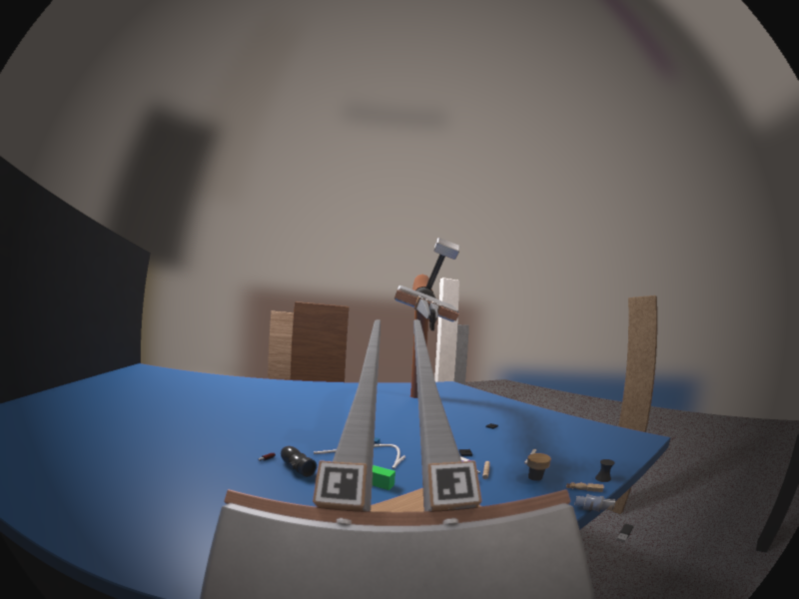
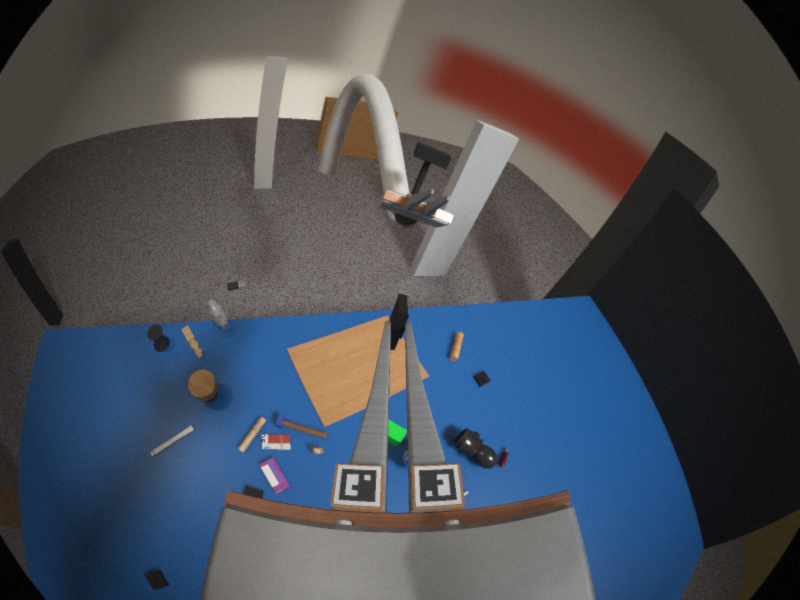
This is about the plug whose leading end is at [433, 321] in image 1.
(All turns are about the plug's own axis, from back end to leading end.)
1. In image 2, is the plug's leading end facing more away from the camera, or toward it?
Away
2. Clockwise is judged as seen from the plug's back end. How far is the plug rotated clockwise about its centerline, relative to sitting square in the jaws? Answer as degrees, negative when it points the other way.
17.5
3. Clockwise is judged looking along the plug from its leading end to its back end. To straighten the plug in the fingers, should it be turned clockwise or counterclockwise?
Clockwise
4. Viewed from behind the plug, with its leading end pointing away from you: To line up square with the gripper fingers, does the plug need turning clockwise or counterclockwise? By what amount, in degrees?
17.5 degrees counterclockwise
